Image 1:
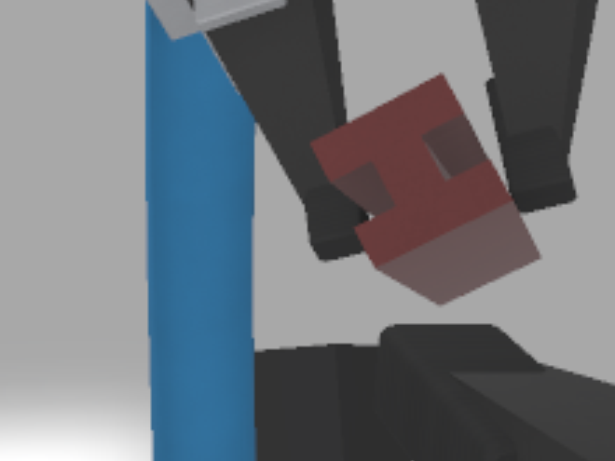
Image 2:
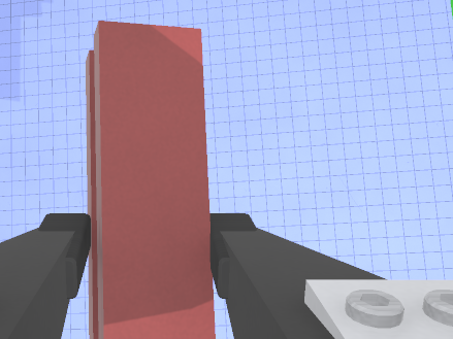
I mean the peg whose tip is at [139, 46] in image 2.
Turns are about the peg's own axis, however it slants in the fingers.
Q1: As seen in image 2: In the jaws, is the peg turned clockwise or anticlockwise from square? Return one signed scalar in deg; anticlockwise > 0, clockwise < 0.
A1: -13.5
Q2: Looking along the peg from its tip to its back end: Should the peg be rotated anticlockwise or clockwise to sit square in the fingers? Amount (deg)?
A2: clockwise, 13.5°
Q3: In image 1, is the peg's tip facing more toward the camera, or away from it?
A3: toward
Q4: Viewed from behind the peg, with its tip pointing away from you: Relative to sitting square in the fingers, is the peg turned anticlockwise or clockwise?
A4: clockwise
